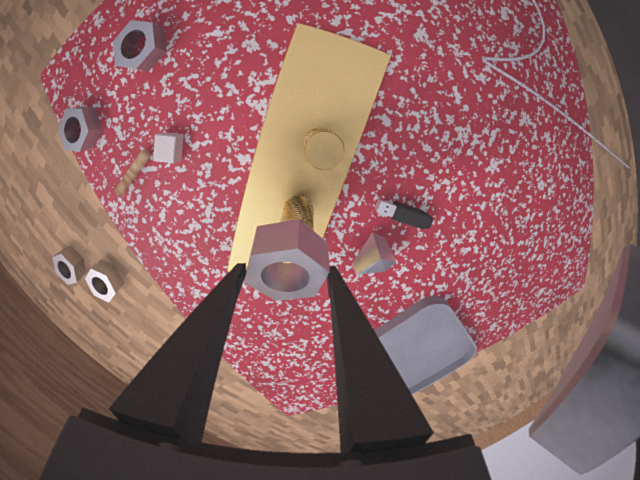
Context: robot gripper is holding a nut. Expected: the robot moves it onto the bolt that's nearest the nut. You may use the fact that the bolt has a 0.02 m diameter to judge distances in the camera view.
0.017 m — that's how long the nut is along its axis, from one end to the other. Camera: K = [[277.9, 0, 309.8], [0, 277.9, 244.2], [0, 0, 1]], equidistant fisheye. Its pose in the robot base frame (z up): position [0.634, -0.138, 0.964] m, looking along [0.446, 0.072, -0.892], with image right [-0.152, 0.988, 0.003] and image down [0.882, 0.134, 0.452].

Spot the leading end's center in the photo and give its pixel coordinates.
x=287, y=248

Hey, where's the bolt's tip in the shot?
x=295, y=235

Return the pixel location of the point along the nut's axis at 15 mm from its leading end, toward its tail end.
x=285, y=274

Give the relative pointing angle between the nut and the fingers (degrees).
19 degrees

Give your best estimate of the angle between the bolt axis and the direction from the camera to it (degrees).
25 degrees

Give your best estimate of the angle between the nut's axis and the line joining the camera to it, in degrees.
46 degrees

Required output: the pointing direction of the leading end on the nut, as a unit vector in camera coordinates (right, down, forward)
[0.01, -0.71, 0.70]

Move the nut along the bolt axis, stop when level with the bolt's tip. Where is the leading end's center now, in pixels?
x=290, y=230

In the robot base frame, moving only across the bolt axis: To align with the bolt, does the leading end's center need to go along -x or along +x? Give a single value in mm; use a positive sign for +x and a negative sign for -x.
2.6

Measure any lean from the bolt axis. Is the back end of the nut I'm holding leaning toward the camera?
No.

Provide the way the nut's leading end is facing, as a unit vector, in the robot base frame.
[-0.32, -0.04, -0.95]

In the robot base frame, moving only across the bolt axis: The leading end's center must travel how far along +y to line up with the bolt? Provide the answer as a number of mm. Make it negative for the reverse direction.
2.9

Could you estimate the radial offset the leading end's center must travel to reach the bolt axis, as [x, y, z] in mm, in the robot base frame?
[2.6, 2.9, 0.0]

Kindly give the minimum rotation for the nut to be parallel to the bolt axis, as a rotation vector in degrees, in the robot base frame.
[2, -19, 0]

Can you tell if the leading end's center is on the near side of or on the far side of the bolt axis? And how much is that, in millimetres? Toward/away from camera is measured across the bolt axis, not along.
near side, 2.6 mm

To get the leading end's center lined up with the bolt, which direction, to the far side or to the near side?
far side
